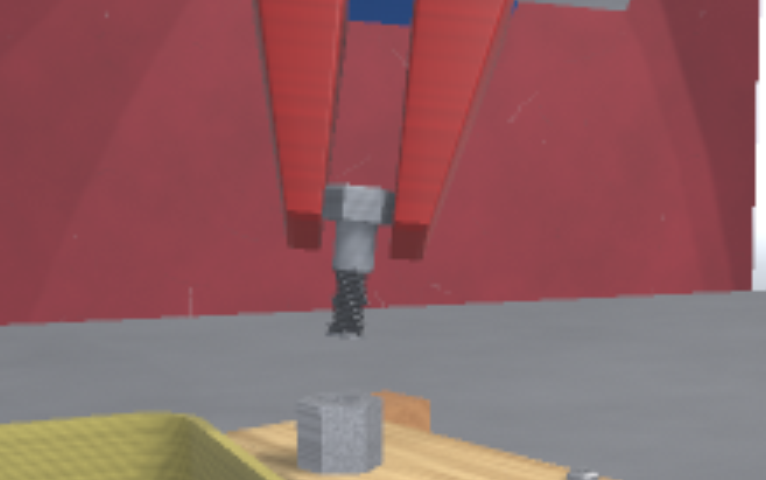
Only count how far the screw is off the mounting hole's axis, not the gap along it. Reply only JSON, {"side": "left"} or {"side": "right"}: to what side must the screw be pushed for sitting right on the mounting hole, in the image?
{"side": "left"}

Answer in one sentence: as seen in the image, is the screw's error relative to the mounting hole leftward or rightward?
Its error is rightward.

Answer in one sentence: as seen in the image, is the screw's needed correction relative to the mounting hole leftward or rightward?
Its needed correction is leftward.

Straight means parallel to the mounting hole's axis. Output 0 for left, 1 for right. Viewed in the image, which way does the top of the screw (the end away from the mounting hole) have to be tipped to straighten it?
0

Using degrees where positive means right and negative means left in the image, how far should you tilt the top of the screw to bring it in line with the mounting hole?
-7°

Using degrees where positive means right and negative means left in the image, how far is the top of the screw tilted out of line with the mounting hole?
7°
